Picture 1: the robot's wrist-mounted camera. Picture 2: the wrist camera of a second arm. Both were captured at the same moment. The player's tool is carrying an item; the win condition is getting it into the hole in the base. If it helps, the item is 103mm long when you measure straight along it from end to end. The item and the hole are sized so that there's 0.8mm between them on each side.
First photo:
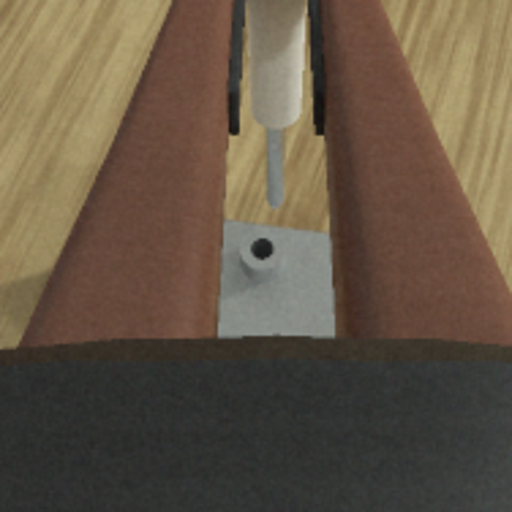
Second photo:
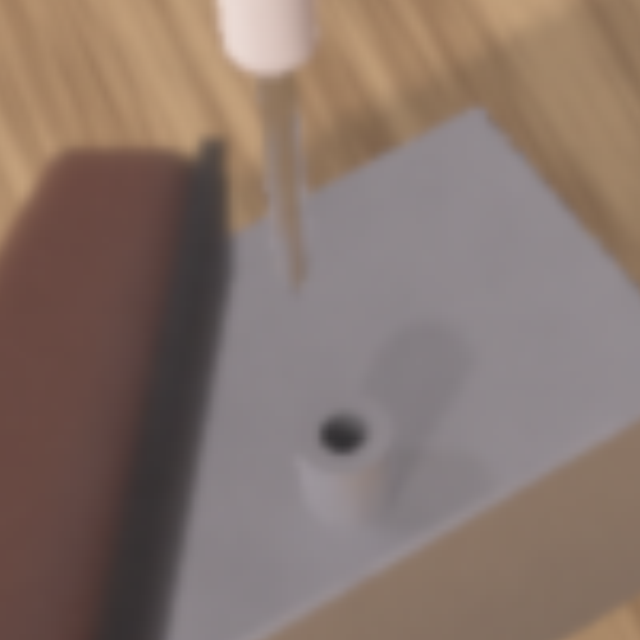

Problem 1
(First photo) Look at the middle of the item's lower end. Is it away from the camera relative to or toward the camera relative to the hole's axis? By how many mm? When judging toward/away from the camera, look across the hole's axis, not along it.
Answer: toward, 0.4 mm

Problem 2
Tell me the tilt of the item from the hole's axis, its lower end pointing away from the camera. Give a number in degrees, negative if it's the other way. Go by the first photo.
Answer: -3

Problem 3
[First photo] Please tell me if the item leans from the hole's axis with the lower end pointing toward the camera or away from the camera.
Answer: toward

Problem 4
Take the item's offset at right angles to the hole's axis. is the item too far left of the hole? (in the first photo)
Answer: no

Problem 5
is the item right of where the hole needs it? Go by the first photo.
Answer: yes
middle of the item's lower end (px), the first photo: (274, 209)
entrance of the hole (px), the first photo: (262, 248)
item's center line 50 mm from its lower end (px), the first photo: (275, 79)
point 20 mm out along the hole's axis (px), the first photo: (260, 218)
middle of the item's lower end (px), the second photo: (297, 295)
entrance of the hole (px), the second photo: (343, 433)
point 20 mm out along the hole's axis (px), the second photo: (327, 320)
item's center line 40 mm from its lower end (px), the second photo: (271, 44)
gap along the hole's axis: 26.5 mm
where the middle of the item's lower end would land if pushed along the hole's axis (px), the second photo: (320, 447)
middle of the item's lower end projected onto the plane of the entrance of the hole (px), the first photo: (275, 250)

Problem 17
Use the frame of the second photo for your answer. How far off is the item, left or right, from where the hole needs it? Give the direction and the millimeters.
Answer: 2.7 mm left

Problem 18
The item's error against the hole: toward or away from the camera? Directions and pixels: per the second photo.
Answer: Toward
